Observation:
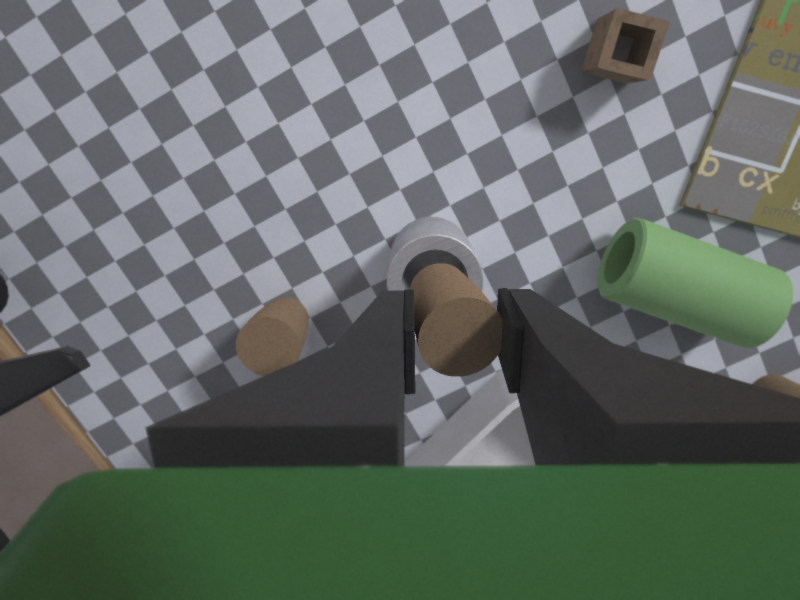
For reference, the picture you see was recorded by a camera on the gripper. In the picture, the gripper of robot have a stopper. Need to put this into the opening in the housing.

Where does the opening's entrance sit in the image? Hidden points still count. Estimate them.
(435, 282)
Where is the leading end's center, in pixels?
(438, 291)
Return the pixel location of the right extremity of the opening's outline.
(468, 276)
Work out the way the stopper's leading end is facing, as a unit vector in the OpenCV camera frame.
[-0.13, -0.40, 0.91]
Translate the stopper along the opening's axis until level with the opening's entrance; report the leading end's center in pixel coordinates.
(436, 279)
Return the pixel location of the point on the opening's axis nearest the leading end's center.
(437, 294)
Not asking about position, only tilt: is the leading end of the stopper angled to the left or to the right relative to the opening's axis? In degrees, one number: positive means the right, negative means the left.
-7
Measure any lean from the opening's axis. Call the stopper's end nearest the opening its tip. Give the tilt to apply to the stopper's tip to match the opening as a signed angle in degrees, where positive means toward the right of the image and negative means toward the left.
+7°
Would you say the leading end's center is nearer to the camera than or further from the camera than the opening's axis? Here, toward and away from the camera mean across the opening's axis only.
nearer
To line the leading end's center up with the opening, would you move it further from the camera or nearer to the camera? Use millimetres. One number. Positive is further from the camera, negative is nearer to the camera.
0.8
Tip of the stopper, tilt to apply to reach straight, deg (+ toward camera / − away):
-8°
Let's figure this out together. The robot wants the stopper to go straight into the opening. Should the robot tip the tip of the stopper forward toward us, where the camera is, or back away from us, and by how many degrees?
Back away from us, 8 degrees.
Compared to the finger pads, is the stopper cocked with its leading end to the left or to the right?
left
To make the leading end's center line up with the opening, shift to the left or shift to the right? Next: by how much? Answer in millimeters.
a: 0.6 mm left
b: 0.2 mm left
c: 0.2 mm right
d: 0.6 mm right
a
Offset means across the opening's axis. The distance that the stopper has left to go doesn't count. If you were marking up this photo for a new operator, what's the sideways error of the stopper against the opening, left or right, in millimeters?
Right, 0.6 mm
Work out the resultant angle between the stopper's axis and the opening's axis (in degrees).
10
